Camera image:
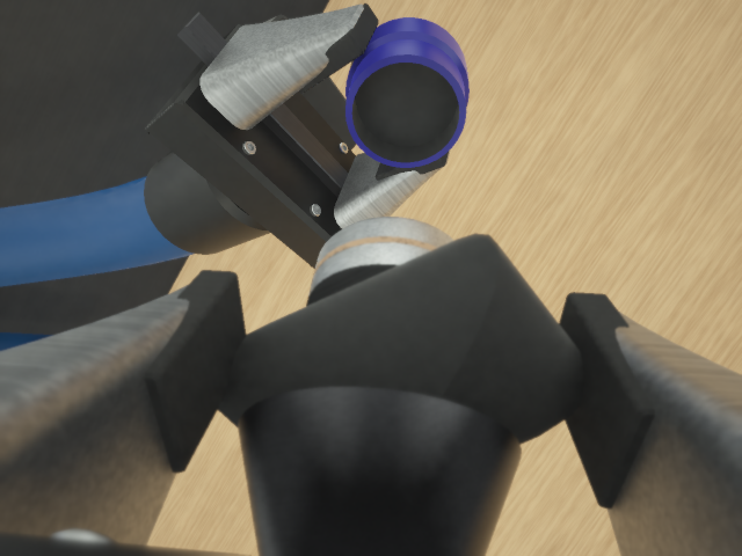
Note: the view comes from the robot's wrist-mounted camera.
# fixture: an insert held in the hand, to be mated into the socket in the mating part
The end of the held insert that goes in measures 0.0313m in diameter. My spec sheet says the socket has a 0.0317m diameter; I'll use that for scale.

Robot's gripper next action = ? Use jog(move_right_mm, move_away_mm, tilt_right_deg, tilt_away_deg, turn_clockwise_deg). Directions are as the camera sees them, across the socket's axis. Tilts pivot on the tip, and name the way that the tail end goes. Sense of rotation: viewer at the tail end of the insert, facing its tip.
jog(0.0, 0.0, 1, 0, 0)
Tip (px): (393, 271)
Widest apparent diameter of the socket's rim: 107 px
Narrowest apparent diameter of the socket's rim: 100 px
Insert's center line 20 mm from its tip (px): (386, 356)
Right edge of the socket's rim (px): (458, 120)
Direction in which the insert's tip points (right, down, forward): [0.09, -0.76, 0.65]
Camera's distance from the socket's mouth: 13.8 cm
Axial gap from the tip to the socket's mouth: 6.1 cm
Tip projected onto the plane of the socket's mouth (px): (405, 117)
